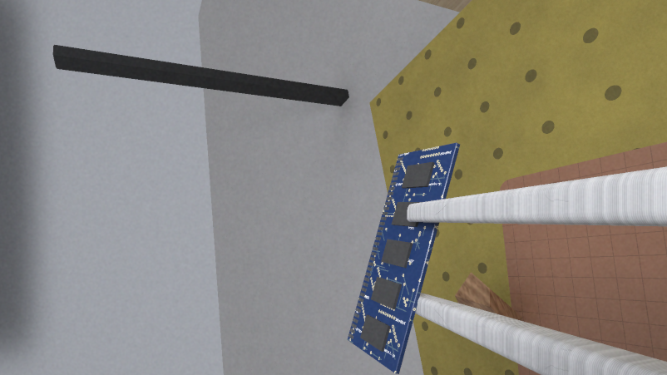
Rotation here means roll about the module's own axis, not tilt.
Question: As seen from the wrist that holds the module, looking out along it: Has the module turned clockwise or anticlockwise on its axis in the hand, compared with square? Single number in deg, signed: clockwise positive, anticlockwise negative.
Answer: 17

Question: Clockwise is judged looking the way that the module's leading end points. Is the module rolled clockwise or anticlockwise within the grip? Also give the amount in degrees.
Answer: Clockwise, 17°

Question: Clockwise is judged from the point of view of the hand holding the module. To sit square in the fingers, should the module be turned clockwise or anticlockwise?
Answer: Anticlockwise

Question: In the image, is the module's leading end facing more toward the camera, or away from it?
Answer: Away
